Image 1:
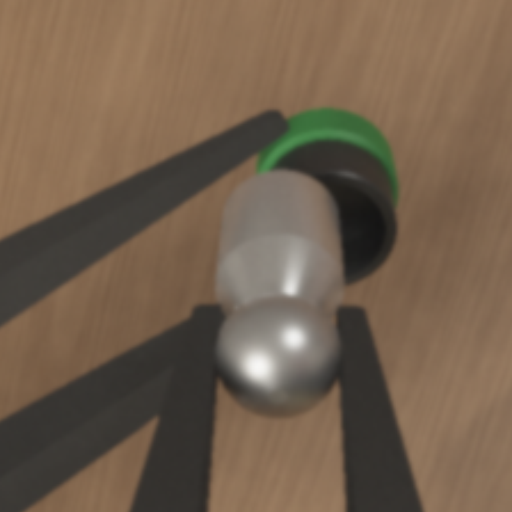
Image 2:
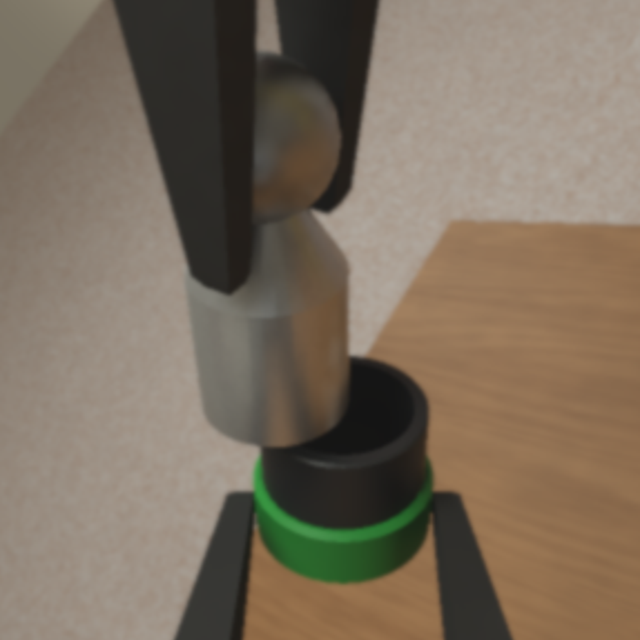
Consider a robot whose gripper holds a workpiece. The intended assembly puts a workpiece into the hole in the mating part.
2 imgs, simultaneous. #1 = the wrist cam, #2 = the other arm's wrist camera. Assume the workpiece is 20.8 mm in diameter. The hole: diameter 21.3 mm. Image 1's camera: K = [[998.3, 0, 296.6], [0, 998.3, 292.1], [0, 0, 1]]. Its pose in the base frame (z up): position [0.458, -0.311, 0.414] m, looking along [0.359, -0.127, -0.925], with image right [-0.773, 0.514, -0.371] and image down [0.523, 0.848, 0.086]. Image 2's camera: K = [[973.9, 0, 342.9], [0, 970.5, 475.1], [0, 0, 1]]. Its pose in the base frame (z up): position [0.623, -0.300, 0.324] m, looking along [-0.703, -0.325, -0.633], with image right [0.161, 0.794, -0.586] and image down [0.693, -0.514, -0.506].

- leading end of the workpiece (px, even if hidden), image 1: (280, 220)
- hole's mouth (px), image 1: (329, 232)
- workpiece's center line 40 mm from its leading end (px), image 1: (278, 361)
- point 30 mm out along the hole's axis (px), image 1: (335, 329)
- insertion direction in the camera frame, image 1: [-0.01, -0.57, 0.82]
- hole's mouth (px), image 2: (343, 406)
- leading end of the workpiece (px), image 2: (275, 399)
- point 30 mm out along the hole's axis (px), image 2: (343, 227)
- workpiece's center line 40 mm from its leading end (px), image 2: (257, 128)
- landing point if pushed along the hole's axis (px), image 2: (277, 427)
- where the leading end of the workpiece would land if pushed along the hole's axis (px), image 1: (281, 205)

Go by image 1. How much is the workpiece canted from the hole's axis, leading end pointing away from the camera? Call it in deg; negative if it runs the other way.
0

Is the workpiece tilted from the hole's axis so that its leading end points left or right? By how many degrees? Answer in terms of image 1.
0°

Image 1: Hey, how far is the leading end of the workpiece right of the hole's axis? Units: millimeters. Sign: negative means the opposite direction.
-9

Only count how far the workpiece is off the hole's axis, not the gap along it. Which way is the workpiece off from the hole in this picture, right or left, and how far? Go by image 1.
Left, 9 mm

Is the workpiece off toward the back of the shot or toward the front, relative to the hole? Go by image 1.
Toward the front

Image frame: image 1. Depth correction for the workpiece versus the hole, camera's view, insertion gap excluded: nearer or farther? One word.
farther

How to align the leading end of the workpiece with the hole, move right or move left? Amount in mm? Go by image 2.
right, 10 mm

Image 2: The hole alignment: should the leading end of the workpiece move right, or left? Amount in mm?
right, 10 mm

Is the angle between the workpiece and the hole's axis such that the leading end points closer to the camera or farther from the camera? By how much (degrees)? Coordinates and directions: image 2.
0°

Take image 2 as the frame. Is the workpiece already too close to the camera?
Yes

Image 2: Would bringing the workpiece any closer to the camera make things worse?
Yes
